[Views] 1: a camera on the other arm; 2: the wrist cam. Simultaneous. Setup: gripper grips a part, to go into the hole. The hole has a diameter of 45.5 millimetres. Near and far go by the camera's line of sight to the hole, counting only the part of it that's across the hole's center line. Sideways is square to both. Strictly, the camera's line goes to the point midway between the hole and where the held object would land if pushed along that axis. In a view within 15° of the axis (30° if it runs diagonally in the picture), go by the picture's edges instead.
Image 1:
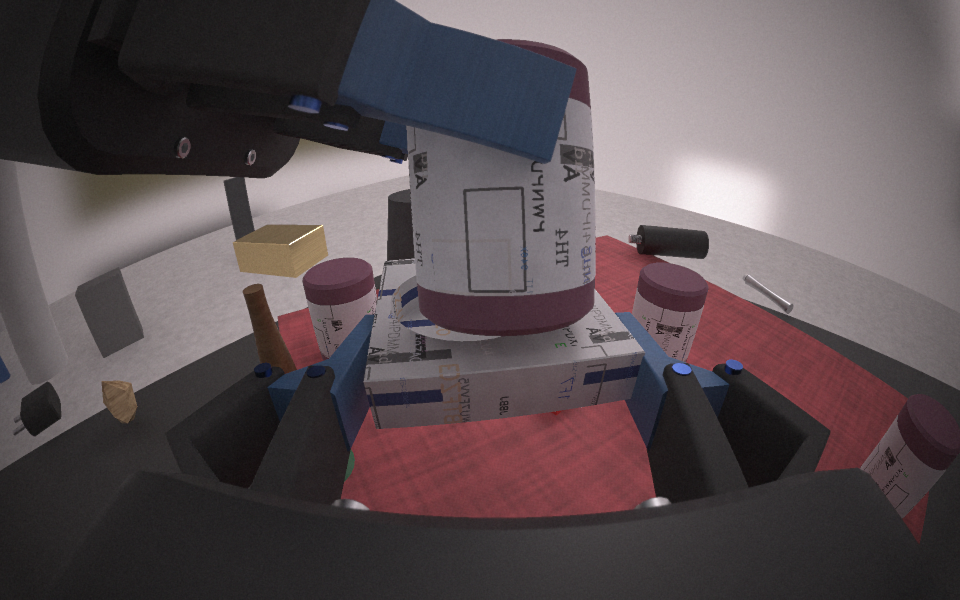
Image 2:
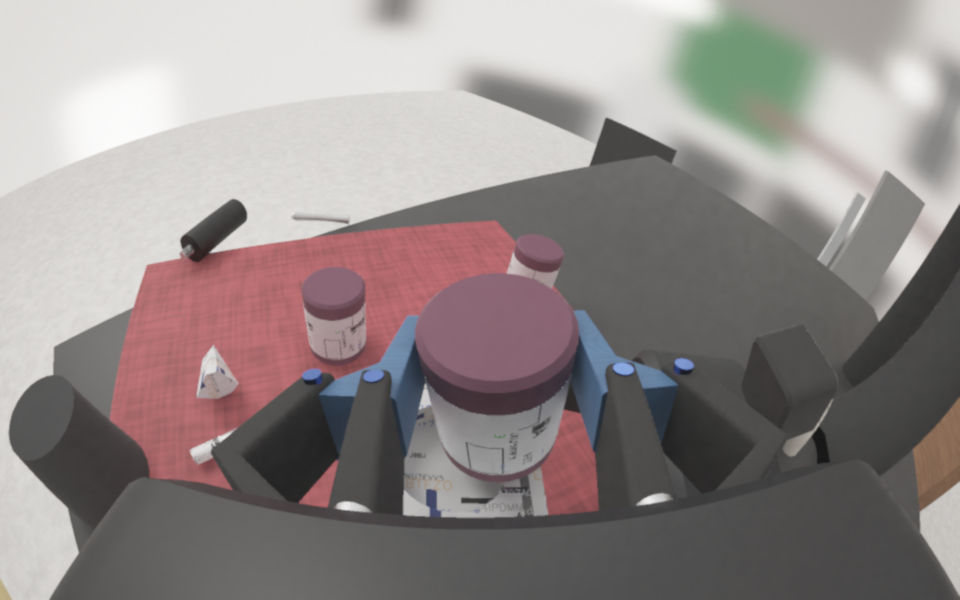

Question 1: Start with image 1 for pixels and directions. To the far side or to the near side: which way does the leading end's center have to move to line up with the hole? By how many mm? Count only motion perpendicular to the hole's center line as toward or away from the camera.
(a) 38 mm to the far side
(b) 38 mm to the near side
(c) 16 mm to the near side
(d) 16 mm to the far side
d

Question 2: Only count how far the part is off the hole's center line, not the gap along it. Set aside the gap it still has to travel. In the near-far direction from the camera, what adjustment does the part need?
Move it farther from the camera.

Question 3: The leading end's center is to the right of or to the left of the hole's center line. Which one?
Right

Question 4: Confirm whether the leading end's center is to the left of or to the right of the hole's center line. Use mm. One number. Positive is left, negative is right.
-11

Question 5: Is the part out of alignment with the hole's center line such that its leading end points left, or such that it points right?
Right

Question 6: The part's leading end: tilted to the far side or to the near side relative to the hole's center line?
Near side

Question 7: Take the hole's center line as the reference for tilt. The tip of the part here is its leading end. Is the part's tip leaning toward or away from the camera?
It's leaning toward the camera.
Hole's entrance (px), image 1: (467, 296)
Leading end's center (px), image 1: (506, 308)
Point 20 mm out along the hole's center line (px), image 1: (465, 231)
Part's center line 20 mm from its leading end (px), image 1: (504, 228)
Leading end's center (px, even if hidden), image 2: (498, 431)
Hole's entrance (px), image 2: (451, 454)
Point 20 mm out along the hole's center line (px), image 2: (461, 428)
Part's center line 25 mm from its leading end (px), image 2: (497, 394)
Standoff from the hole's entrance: 5 mm
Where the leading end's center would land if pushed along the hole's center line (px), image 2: (494, 437)
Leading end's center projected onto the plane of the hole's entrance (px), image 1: (506, 325)
